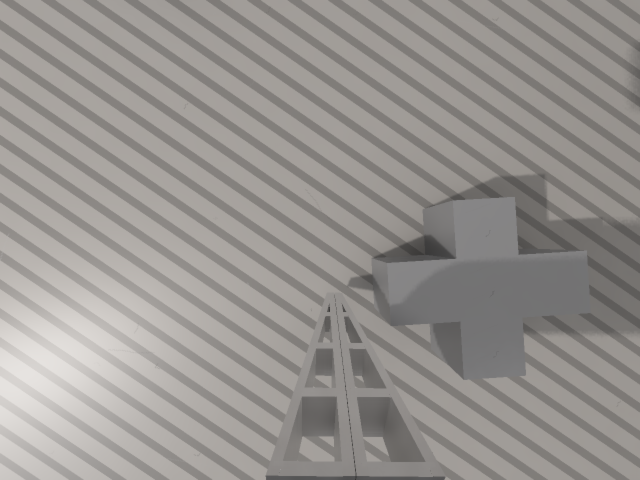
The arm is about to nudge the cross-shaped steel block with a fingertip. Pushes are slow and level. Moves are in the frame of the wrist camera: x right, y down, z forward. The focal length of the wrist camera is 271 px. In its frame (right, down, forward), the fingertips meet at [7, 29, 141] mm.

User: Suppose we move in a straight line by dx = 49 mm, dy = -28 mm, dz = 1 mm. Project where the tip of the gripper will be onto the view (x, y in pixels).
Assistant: [427, 242]

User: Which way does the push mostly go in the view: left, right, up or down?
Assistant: right

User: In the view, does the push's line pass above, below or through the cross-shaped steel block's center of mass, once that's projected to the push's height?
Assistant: Above it

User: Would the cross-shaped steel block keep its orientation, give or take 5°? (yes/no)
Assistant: no
